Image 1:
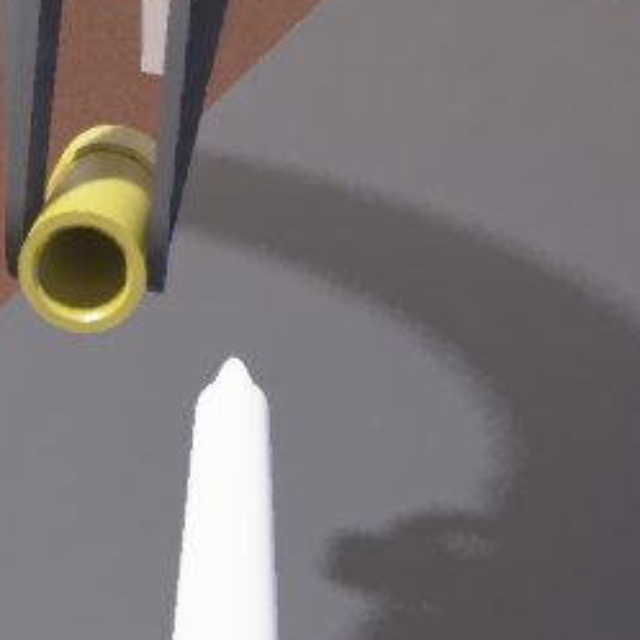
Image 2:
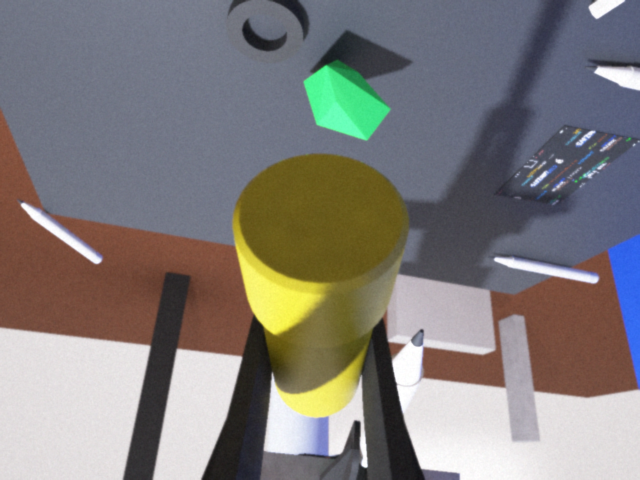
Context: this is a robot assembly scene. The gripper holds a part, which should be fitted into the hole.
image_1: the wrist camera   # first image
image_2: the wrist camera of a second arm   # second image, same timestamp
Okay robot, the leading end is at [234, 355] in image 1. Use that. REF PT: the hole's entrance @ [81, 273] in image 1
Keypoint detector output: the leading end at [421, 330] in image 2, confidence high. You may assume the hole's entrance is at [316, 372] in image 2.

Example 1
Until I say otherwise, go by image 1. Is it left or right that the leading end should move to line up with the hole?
left
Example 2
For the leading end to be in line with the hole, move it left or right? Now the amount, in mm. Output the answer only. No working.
left, 25.6 mm
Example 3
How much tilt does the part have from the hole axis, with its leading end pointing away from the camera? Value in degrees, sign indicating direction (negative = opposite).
1
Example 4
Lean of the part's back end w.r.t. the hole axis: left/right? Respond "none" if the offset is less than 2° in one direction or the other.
none
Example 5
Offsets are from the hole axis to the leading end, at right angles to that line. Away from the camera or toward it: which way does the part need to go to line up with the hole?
toward
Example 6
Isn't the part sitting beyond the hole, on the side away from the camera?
Yes
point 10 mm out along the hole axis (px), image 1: [74, 293]
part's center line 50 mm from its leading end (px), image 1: [230, 491]
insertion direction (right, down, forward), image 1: [0.01, -0.47, 0.88]
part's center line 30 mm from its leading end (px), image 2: [401, 376]
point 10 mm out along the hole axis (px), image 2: [316, 387]
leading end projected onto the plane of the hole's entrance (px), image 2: [421, 330]
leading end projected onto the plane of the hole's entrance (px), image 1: [234, 354]
